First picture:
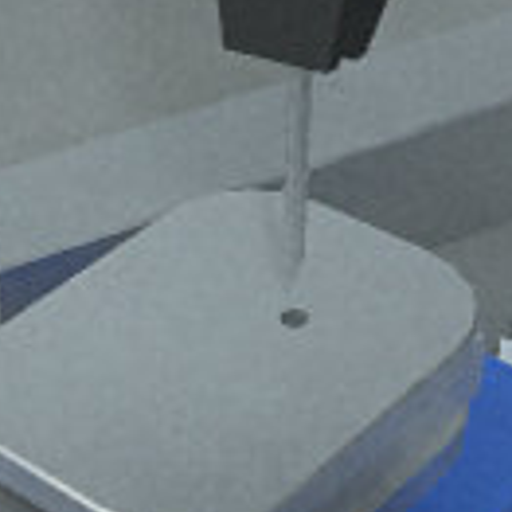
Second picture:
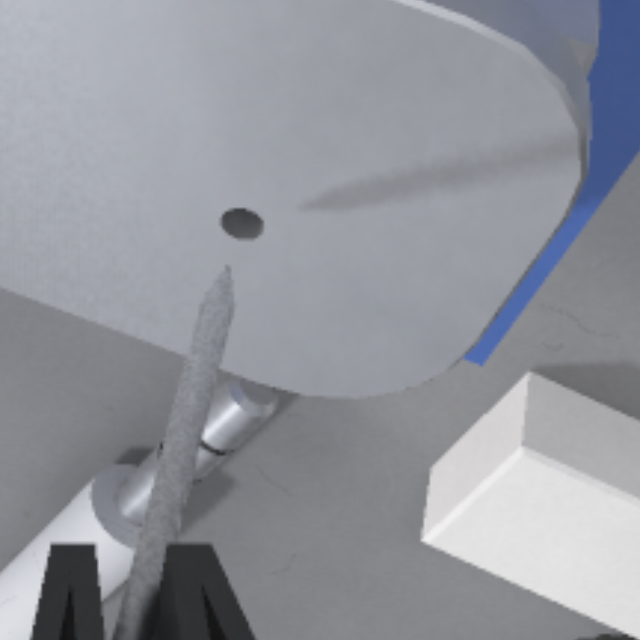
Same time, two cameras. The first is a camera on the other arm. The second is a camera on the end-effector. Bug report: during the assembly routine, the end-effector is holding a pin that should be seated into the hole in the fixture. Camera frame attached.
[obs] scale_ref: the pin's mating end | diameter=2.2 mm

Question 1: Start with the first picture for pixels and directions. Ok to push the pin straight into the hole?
Yes. It's lined up and straight, so guide it straight in.
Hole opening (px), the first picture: (294, 318)
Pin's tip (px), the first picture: (292, 284)
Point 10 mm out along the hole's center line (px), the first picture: (297, 239)
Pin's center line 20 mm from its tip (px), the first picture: (298, 114)
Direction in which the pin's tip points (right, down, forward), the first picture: [0.06, 0.78, 0.62]
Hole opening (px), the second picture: (242, 224)
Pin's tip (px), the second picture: (227, 267)
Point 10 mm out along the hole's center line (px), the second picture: (215, 329)
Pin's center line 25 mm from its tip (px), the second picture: (150, 567)
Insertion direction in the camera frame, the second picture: [0.29, -0.70, 0.66]
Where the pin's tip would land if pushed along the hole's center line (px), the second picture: (239, 221)
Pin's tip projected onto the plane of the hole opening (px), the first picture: (291, 318)
